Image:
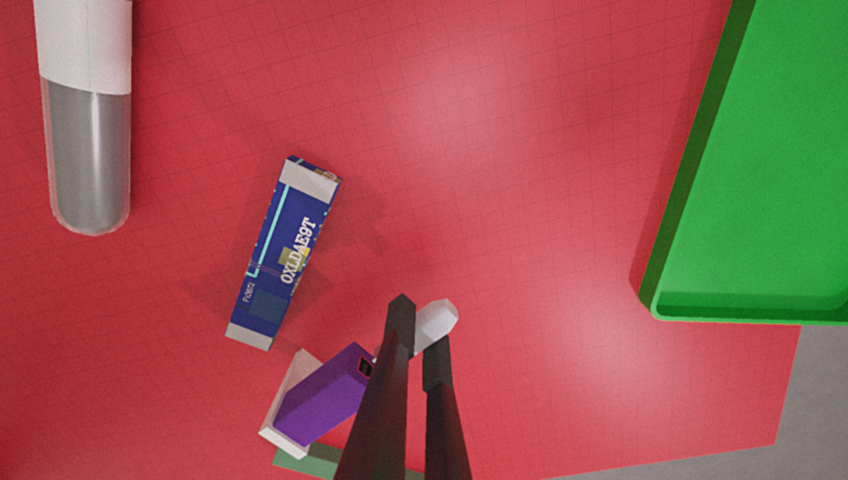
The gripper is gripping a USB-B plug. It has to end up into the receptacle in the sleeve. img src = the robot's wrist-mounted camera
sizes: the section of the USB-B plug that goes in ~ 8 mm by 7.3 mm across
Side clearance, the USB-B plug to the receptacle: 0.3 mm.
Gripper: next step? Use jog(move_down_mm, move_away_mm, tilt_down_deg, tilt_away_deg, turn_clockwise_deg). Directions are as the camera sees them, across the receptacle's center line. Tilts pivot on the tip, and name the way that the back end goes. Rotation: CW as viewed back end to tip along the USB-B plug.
jog(-0.1, 0.2, 0, 0, 0)
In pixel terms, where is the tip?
x=378, y=359
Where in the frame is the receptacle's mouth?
x=366, y=368
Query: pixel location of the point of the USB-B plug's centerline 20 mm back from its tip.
x=412, y=336
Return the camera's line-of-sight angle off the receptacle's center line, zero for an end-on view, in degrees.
56°
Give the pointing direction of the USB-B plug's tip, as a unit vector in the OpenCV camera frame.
[-0.76, 0.59, 0.27]
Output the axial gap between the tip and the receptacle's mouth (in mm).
7.9 mm
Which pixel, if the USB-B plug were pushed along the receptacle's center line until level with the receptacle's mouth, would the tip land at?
x=366, y=368
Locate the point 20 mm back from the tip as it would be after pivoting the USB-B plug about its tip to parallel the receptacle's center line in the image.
x=412, y=335
